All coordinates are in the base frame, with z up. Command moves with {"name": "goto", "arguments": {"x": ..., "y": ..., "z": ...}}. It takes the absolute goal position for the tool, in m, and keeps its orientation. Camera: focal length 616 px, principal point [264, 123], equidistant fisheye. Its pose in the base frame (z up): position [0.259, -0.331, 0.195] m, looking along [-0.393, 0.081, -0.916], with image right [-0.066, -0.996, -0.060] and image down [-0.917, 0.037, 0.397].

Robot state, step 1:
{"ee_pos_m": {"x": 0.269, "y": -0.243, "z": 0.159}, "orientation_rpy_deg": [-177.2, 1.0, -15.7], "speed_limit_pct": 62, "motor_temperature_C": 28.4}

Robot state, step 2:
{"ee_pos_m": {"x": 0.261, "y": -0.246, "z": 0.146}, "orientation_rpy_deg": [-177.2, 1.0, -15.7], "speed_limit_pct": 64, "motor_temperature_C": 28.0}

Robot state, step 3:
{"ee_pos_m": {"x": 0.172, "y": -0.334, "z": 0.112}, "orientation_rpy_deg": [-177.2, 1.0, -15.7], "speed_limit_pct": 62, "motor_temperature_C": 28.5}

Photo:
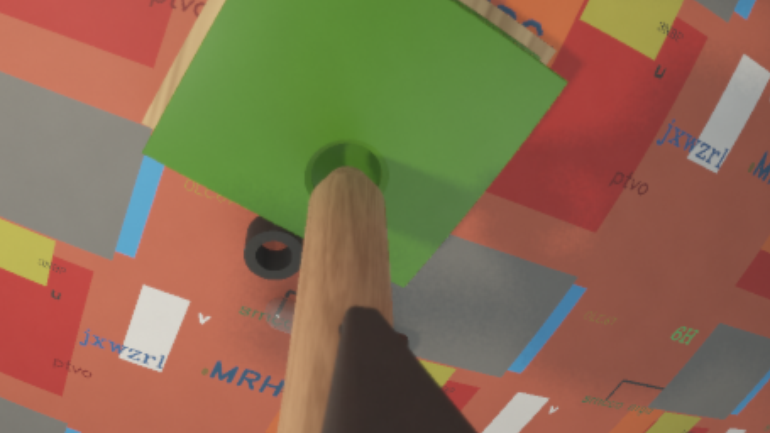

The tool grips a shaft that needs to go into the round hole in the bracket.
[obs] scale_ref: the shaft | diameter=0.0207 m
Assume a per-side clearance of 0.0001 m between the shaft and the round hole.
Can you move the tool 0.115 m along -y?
{"name": "goto", "arguments": {"x": 0.172, "y": -0.449, "z": 0.112}}
